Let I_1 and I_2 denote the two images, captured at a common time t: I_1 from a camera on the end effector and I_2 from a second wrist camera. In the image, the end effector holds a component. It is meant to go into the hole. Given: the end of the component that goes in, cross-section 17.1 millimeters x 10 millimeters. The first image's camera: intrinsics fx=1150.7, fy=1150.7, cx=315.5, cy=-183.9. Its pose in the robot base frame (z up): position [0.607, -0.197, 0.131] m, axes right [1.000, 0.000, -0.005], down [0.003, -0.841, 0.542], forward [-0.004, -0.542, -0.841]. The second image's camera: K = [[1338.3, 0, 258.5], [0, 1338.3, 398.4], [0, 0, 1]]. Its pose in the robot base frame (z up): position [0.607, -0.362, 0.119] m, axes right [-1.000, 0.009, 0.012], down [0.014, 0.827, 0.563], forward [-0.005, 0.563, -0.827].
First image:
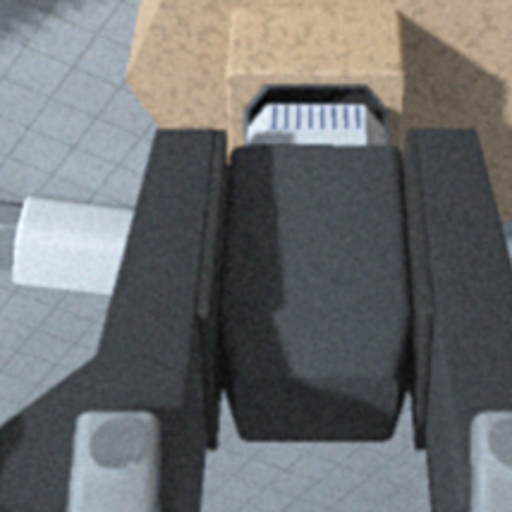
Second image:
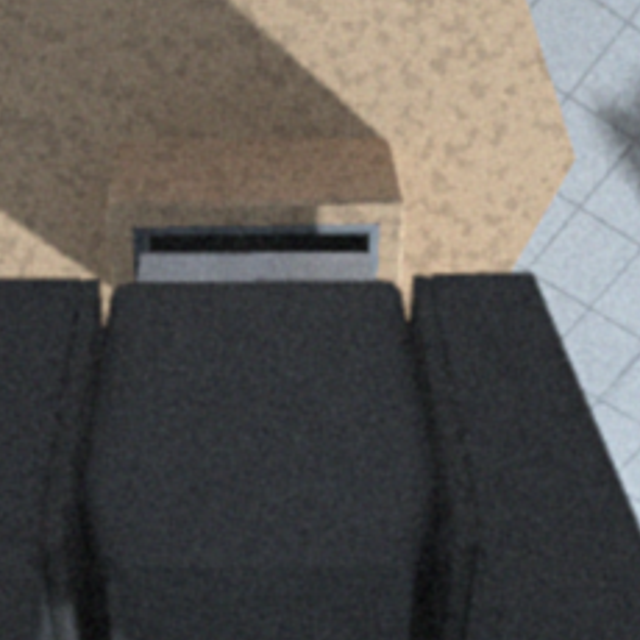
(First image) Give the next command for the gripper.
It's lined up and straight, so guide it straight in.
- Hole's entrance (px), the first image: (315, 116)
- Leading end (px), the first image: (316, 131)
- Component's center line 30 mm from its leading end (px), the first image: (315, 352)
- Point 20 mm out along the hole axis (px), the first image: (315, 249)
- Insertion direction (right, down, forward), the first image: [0.01, -0.54, 0.84]
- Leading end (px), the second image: (256, 310)
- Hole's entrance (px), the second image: (256, 292)
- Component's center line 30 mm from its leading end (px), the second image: (259, 571)
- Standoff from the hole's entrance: 2.6 mm
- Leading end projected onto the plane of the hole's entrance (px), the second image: (255, 293)
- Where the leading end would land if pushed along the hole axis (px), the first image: (316, 116)

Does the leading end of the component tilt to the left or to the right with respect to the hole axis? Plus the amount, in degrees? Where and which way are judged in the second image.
Right, 0.2°
